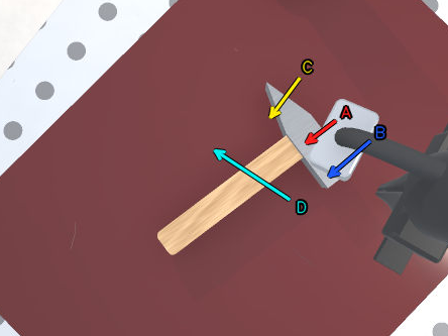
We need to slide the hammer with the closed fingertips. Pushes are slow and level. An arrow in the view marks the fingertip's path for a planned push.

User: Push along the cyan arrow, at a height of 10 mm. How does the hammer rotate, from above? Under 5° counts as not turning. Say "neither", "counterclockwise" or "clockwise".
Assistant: clockwise
